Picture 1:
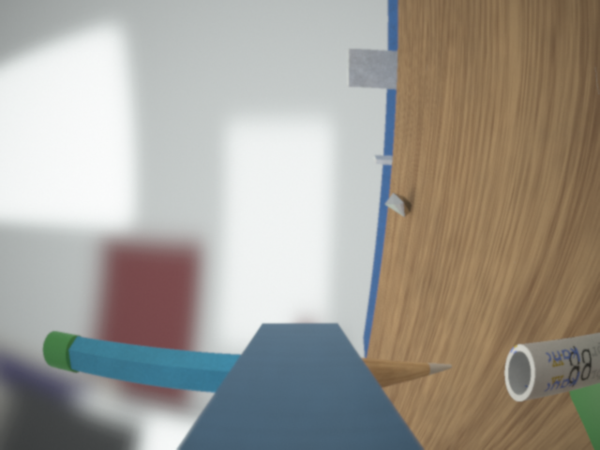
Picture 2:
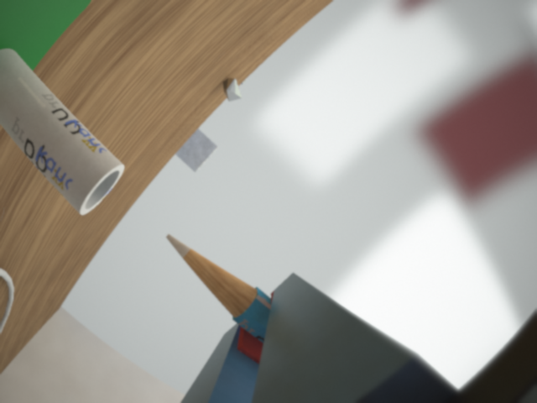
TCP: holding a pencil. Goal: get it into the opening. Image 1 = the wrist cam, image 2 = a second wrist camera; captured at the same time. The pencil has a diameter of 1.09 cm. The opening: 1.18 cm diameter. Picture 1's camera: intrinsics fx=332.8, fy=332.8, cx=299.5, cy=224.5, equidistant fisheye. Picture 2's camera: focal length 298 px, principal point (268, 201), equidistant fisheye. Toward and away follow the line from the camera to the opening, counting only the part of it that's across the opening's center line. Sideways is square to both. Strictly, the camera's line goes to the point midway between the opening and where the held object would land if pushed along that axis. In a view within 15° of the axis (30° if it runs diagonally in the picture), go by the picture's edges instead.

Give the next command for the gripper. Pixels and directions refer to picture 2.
Swing the pencil's tail end 2° up in the image and 5° farther from the camera, pivoting on its leading end. Shift the pencil 2 mm down in the image and 5 mm closer to the camera. Then push it straight in.
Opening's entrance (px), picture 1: (518, 373)
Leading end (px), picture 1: (450, 366)
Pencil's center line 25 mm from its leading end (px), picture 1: (355, 375)
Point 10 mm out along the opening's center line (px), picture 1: (486, 377)
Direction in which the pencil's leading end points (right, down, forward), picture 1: [1.00, 0.00, 0.00]
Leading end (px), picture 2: (167, 235)
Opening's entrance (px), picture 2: (102, 189)
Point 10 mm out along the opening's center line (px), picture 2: (133, 219)
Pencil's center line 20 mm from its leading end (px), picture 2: (227, 288)
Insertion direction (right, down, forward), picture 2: [-0.72, -0.66, -0.21]
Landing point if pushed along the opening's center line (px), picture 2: (112, 185)
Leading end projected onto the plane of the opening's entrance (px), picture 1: (511, 360)
